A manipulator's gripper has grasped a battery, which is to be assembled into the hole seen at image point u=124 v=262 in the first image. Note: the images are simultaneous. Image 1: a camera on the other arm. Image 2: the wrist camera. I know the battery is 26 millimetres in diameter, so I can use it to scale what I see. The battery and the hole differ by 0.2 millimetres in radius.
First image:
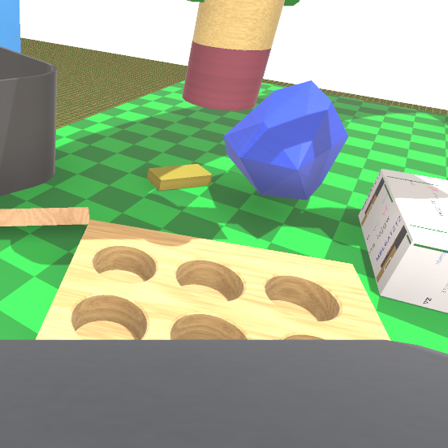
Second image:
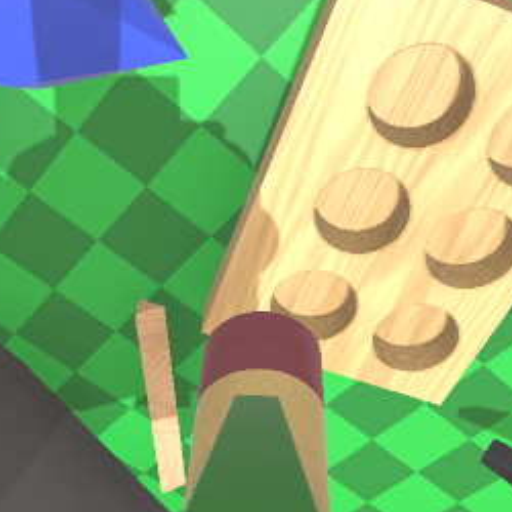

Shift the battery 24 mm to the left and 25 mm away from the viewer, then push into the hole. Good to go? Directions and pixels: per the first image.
No. That move goes the wrong way. Move the battery 24 mm to the left and 25 mm toward the viewer. Then slide it straight in.
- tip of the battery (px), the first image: [217, 101]
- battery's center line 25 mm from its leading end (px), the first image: [235, 24]
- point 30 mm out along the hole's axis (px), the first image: [133, 197]
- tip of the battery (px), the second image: [262, 358]
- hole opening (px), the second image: [313, 308]
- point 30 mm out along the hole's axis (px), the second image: [316, 372]
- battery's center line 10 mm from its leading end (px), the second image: [261, 387]
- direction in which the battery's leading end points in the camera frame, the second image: [0.07, -0.64, 0.76]
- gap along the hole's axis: 62 mm
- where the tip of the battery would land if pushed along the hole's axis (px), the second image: [266, 218]
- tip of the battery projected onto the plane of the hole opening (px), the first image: [185, 241]
